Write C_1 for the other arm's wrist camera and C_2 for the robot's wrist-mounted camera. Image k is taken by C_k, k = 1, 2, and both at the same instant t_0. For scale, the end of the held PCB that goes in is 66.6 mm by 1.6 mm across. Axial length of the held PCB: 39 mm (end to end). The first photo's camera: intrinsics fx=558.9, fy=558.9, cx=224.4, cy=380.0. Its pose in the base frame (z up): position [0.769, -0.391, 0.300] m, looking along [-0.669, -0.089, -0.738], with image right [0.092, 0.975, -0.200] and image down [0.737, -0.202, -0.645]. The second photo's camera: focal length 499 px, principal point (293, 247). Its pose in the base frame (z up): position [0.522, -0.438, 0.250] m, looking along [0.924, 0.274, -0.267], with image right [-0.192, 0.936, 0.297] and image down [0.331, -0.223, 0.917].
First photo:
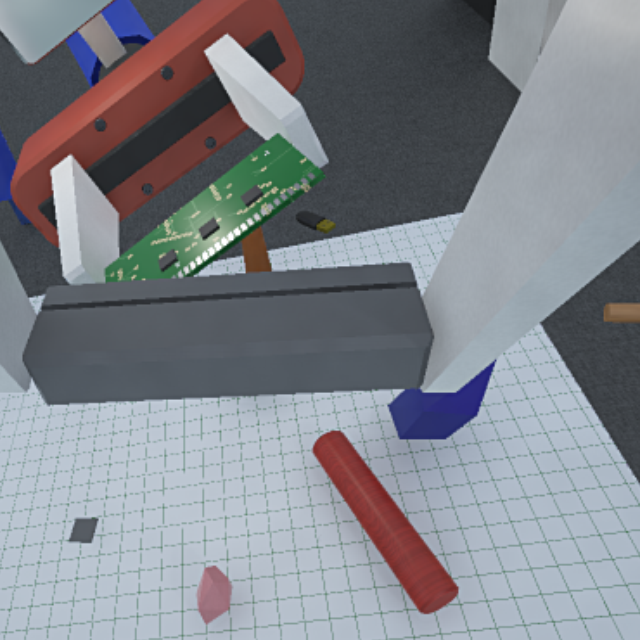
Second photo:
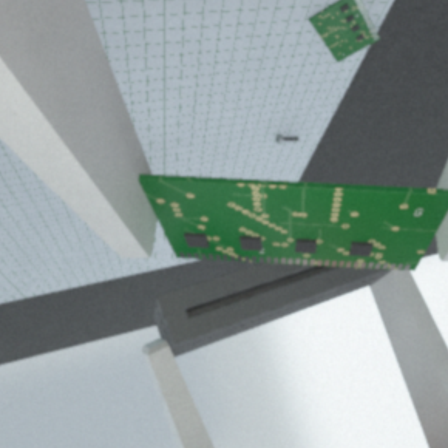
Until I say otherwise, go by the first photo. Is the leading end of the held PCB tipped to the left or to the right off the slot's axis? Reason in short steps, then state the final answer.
Leading end at (212, 258)
30 mm back along its center line: (193, 216)
If it were straight, that would be at (217, 196)
The difference has a component of 22.8 px to the left
At about 3.46 px/mm, that's 22.8 / 3.46 = 6.6 mm
Its tail end leans asin(6.6 / 30) = 13° that way, so its leading end points to the right
Answer: right
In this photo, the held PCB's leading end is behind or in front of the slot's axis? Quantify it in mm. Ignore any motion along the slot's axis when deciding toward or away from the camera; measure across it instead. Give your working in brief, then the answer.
The first photo: leading end at (212, 258), slot at (226, 300)
The second photo: leading end at (295, 262), slot at (290, 278)
Let g be the gap along the axis, d the offset away from the first photo's camera, and s the offset to the right in the first photo
s ≈ -4.0 mm
In the first photo it looks 10.2 mm out along the axis: 0.64 g - 0.77 d - 0.02 s = 10.2
In the second photo it looks -2.1 mm across the axis (right is positive): -0.95 d + 0.3 s = -2.1
Solving: g = 17.0 mm, d = 0.9 mm
Answer: 0.9 mm behind
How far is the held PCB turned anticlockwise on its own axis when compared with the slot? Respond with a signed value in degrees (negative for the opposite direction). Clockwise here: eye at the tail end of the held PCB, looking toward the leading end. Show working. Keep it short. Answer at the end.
Across its leading end, its midline runs from (114, 332) to (320, 177)
Matched to the slot, that would run from (85, 284) to (335, 233)
So it's rolled about 28° clockwise
Answer: -28
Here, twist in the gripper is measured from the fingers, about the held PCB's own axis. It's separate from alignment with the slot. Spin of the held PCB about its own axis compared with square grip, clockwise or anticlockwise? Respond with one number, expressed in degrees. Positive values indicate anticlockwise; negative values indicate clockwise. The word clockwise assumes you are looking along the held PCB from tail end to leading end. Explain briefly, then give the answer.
Across its leading end, its midline runs from (114, 332) to (320, 177)
Square in the fingers, that would run from (111, 328) to (323, 182)
So it's rolled about 3° clockwise
Answer: -3
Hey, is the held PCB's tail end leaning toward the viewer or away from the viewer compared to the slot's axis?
away
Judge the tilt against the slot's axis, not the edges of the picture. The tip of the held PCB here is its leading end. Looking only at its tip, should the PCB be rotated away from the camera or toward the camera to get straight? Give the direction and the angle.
Away from the camera, 12°
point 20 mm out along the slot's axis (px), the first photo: (229, 249)
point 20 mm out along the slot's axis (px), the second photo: (312, 254)
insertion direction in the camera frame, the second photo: [-0.30, 0.37, 0.88]
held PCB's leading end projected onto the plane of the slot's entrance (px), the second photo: (279, 281)
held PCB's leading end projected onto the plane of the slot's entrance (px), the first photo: (209, 302)
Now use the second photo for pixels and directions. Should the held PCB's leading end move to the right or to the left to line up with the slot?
right
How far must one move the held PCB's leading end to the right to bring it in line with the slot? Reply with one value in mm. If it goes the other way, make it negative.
3.9
